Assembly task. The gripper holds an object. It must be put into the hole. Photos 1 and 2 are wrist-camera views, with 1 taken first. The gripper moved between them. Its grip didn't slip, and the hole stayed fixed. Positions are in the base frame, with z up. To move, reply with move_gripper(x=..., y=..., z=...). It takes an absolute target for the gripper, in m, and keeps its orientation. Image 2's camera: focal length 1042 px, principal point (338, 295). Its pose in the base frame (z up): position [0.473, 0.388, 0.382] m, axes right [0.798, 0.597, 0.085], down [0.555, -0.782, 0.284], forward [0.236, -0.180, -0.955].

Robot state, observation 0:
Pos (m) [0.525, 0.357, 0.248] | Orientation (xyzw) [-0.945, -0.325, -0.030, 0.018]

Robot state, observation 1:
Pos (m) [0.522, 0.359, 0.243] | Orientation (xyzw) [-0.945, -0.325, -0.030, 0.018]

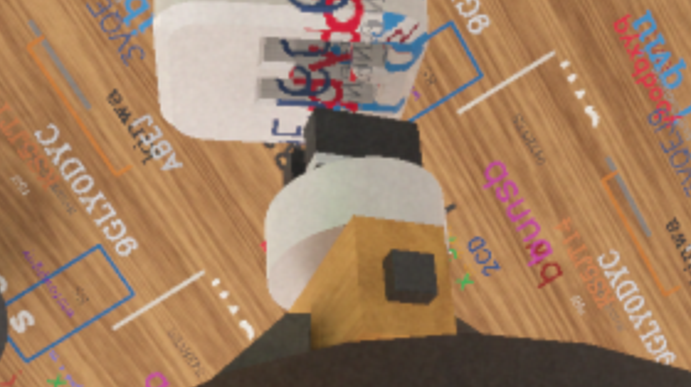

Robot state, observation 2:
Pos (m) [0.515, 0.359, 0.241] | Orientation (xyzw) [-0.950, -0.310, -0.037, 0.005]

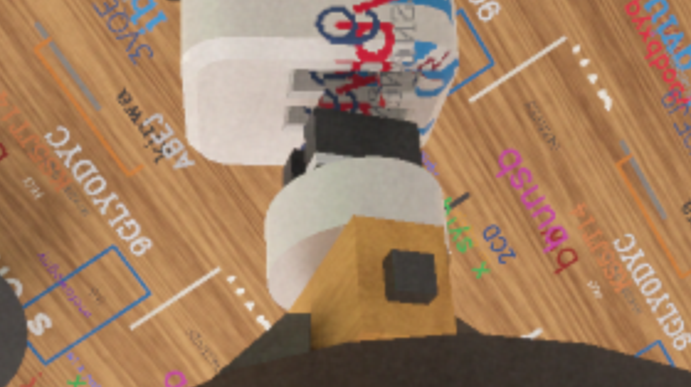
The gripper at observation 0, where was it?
[0.525, 0.357, 0.248]
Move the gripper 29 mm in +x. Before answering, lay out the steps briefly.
Now at [0.515, 0.359, 0.241]
Move by [0.029, 0.000, 0.000]
x: 0.515 + 0.029 = 0.544
y: 0.359 + 0.000 = 0.359
z: 0.241 + 0.000 = 0.241
Answer: move_gripper(x=0.544, y=0.359, z=0.241)
